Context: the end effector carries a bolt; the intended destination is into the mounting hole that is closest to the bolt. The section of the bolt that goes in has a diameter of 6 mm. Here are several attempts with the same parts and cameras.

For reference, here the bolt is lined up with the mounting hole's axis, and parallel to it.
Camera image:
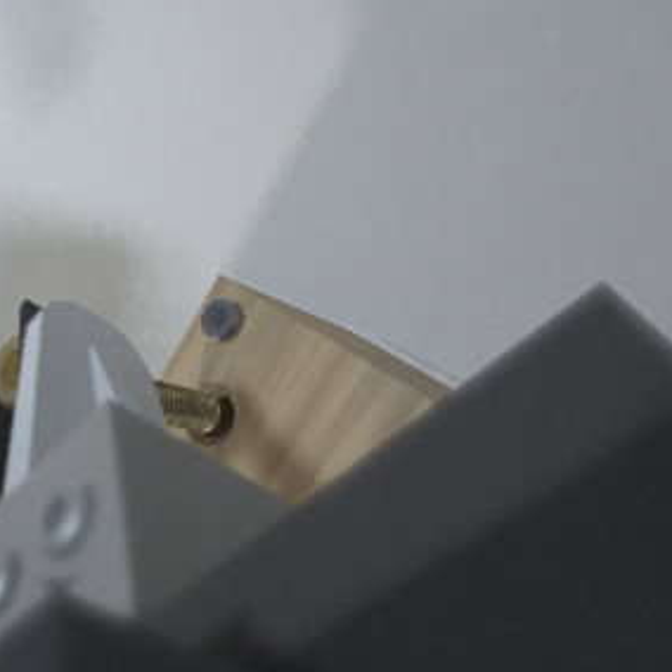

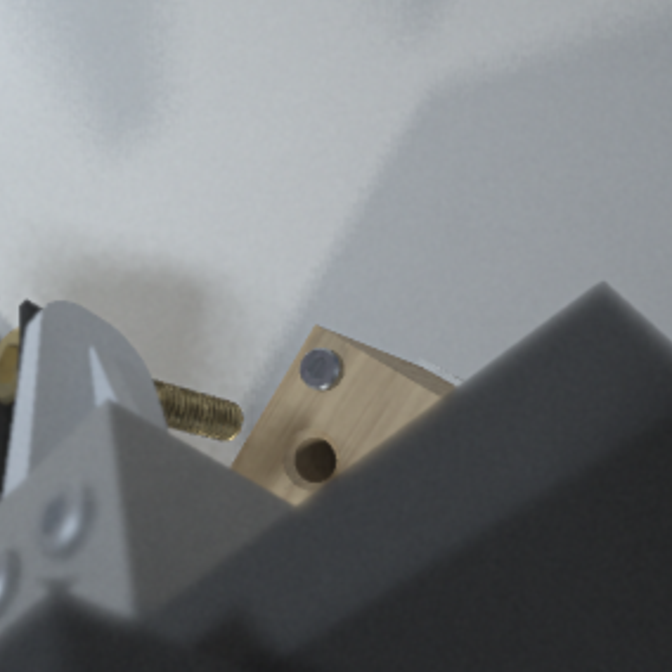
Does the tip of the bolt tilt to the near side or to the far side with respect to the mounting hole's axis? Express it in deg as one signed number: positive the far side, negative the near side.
-9.8
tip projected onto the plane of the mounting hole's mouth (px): (298, 435)

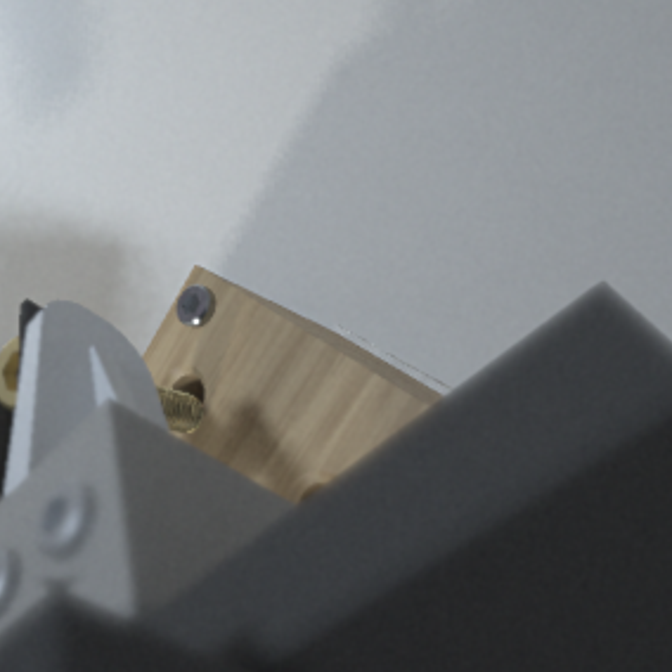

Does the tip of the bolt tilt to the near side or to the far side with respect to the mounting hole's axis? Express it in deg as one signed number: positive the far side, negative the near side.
8.5
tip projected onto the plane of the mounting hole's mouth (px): (193, 416)
